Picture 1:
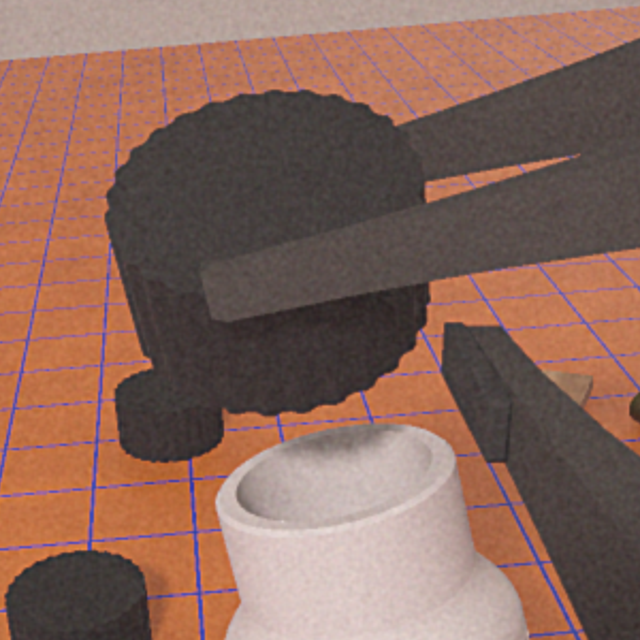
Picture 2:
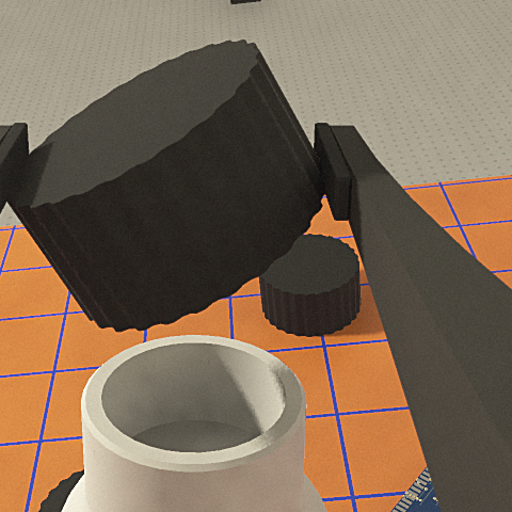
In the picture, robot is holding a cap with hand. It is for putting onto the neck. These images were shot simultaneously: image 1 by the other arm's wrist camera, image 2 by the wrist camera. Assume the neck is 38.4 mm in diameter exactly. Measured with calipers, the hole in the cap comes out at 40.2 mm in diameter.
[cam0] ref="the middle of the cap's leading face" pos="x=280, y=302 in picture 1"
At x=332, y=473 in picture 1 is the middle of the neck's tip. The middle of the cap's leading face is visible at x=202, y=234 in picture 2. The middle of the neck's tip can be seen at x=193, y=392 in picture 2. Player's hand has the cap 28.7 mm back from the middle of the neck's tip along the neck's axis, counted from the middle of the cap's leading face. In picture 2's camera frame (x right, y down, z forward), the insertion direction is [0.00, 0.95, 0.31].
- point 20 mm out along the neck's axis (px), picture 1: x=304, y=356
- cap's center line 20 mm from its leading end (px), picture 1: x=264, y=204
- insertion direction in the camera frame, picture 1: [0.24, 0.93, 0.28]
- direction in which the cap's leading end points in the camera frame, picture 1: [0.16, 0.68, 0.71]
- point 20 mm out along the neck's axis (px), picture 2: x=193, y=287
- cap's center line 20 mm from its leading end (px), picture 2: x=140, y=134
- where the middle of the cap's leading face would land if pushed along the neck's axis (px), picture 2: x=202, y=386
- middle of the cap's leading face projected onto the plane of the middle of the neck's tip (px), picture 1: x=321, y=471
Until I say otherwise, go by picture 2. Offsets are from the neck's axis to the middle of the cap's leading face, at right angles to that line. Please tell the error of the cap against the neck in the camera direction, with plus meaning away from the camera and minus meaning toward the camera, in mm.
+1.6 mm
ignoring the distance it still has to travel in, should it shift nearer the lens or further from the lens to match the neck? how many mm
nearer the lens, 1.6 mm
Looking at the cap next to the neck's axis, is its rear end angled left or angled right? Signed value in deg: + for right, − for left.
-29
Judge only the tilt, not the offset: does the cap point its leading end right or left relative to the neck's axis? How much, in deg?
right, 29 degrees
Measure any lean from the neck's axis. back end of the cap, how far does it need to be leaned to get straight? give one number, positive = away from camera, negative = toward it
+3°
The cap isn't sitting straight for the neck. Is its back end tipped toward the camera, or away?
Toward
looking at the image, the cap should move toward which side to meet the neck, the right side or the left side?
the left side
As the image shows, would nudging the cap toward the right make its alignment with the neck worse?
Yes
